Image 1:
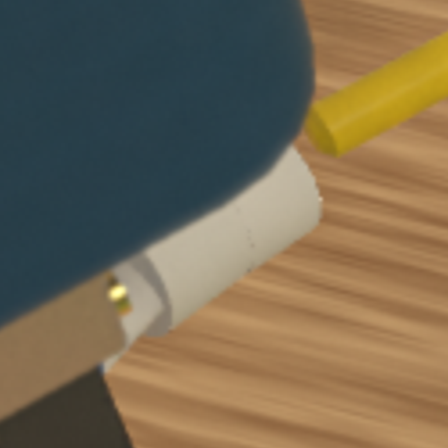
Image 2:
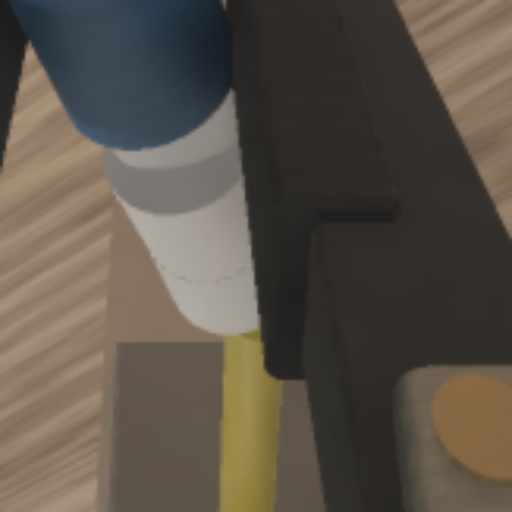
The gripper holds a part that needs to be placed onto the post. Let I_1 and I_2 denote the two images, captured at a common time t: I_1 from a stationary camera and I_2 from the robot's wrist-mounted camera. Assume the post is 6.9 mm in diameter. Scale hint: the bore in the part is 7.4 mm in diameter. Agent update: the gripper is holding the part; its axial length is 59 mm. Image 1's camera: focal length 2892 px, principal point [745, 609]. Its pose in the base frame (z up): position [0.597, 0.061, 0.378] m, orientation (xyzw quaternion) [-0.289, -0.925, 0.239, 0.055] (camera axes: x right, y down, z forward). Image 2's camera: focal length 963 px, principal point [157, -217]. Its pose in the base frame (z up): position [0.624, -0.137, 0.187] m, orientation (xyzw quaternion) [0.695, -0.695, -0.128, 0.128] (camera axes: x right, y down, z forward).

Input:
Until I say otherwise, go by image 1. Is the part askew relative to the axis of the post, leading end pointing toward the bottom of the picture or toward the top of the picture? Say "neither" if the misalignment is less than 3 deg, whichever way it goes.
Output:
up

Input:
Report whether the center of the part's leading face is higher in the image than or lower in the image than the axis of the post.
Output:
lower

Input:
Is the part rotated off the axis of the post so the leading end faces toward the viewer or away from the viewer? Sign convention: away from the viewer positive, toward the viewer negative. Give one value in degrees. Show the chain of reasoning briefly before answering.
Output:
If it were straight, the part would be seen about 80° from end-on
It's seen about 60° from end-on
Its tail end leans 80 - 60 = 20° toward the viewer, so its leading end points away from the viewer
Answer: 20

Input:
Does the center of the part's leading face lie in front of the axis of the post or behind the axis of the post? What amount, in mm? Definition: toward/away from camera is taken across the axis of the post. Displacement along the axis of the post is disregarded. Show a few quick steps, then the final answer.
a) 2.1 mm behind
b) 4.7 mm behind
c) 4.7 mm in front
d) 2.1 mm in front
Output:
Image 1: leading end at [277, 176], post at [311, 138]
Image 2: leading end at [233, 266], post at [256, 303]
Let g be the gap along the axis, d the offset away from image 1's camera, and s the offset downward in image 1
s ≈ 1.9 mm
In image 1 it looks 5.7 mm out along the axis: 0.98 g + 0.19 d = 5.7
In image 2 it looks 3.4 mm out along the axis: 0.66 g + 0.66 d + 0.37 s = 3.4
Solving: g = 6.2 mm, d = -2.1 mm
Answer: d
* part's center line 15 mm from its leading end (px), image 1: [182, 238]
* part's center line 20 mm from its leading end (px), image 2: [189, 162]
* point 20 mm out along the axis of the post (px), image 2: [263, 164]
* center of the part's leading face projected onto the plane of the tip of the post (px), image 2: [231, 308]
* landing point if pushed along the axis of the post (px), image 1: [323, 151]

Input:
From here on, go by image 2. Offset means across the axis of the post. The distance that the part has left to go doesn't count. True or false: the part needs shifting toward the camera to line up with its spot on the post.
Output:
False

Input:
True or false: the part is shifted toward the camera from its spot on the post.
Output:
True
